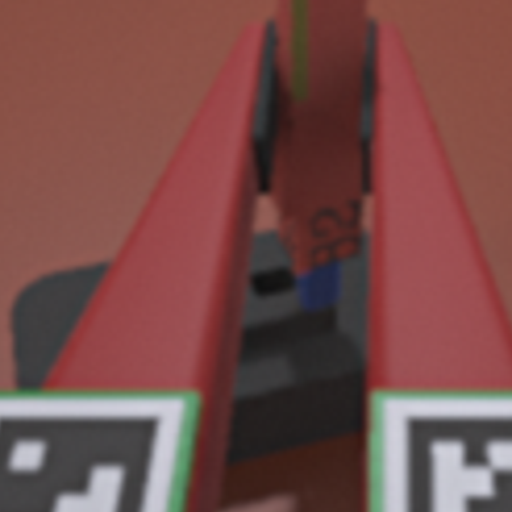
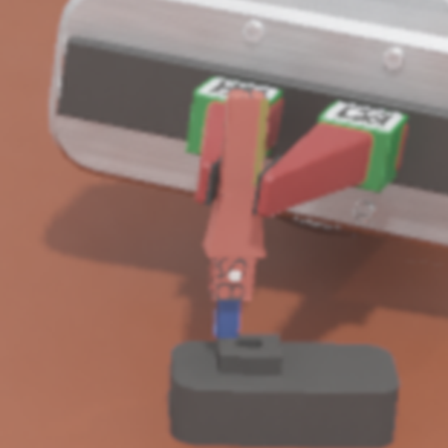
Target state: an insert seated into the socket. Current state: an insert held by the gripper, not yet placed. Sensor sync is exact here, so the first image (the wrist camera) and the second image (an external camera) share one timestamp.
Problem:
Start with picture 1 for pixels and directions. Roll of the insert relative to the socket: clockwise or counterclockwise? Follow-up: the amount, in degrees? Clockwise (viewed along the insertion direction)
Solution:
Hard to tell from this view: somewhere between 11° clockwise and 21° counterclockwise. I'd look again from closer, or from another side.
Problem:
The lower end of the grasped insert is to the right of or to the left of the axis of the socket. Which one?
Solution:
right
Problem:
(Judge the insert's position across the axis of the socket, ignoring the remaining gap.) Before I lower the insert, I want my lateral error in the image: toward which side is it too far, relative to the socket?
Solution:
The right.
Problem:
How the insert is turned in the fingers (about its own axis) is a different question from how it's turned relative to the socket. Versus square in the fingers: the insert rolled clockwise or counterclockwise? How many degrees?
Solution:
Hard to tell from this view: somewhere between 12° counterclockwise and 44° counterclockwise. I'd look again from closer, or from another side.
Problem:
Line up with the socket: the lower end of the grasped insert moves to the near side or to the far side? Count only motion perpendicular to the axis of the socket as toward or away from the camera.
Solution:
far side
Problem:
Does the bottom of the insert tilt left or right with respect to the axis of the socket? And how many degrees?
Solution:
right, 1°
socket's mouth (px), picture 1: (273, 281)
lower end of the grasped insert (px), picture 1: (318, 296)
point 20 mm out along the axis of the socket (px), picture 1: (273, 169)
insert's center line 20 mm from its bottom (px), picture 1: (320, 185)
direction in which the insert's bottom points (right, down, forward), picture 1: [-0.06, 0.77, 0.63]
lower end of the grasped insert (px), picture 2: (226, 334)
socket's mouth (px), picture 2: (249, 343)
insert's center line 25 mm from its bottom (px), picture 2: (235, 229)
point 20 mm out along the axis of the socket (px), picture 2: (255, 259)
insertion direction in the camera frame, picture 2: [0.00, 0.87, 0.50]
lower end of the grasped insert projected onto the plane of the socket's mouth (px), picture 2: (226, 335)
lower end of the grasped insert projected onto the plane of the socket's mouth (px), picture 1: (318, 297)
